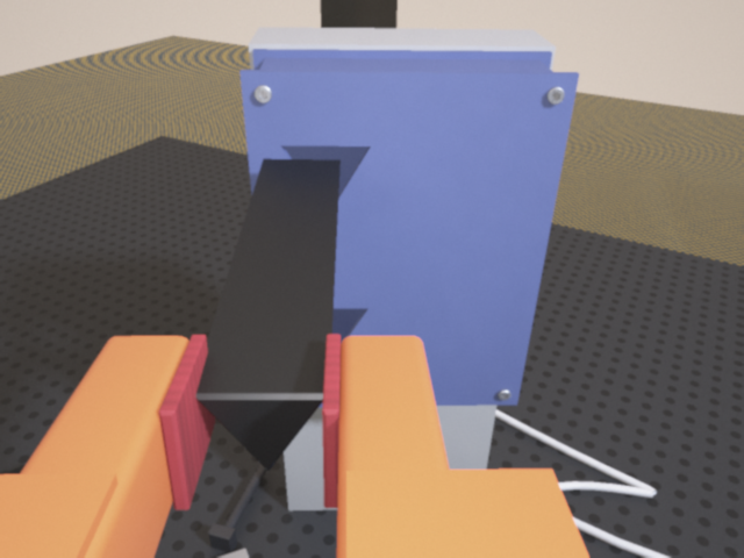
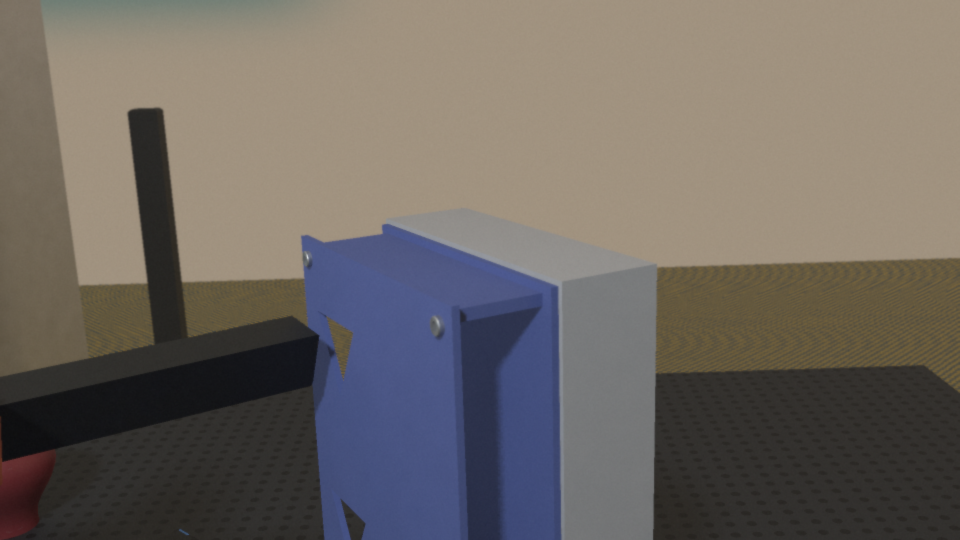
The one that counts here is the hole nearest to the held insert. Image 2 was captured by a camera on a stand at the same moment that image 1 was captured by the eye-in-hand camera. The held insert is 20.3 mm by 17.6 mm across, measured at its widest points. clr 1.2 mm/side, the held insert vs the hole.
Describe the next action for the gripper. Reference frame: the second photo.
Shift the held insert 1.9 mm toward the bottom of the picture and 6.0 mm to the near side. Then slide it straight in.
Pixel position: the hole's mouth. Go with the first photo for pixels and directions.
(326, 170)
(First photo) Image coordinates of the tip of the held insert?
(302, 178)
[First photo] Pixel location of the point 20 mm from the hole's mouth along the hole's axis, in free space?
(324, 201)
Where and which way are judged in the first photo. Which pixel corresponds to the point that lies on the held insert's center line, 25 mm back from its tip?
(295, 223)
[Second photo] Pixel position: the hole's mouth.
(336, 346)
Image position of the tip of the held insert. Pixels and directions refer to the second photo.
(309, 344)
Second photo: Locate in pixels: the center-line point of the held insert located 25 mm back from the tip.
(217, 365)
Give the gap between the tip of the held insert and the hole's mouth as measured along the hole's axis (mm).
5.4 mm
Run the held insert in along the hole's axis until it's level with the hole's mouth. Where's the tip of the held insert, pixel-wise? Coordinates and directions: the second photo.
(328, 341)
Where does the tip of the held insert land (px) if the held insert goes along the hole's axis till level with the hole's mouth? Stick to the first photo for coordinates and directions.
(304, 171)
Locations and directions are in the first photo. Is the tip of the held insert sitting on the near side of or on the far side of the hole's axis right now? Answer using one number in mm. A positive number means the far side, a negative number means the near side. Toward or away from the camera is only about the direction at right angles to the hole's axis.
+1.0
